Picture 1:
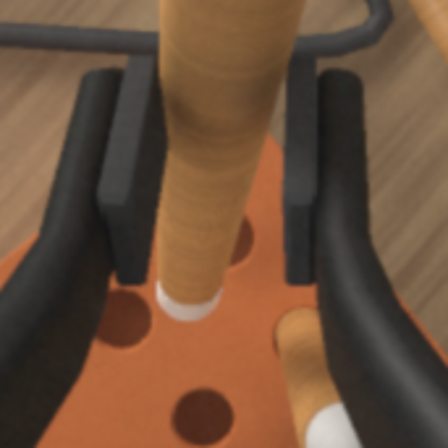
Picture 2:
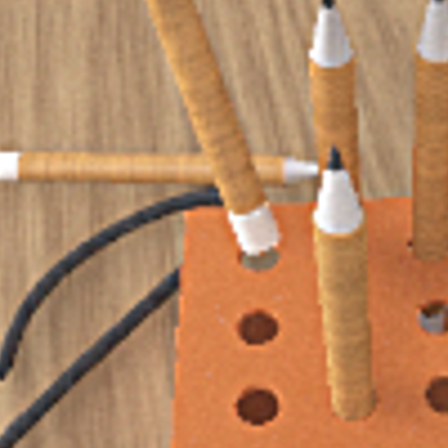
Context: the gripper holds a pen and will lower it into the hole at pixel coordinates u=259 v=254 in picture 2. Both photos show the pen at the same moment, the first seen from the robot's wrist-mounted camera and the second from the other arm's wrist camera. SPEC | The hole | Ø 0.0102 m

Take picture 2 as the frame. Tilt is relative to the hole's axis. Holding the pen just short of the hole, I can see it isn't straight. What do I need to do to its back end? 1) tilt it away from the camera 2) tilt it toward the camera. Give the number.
2

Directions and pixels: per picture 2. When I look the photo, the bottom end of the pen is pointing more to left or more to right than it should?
right

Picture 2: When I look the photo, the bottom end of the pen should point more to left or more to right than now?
left

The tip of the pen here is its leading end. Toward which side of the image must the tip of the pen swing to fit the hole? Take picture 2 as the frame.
Left

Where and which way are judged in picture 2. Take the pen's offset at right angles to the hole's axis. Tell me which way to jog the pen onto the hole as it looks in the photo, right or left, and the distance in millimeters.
Left, 1 millimeter

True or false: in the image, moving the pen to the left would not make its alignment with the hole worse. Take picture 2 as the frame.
True

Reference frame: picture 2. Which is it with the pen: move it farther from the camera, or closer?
Move it farther from the camera, 9 mm.
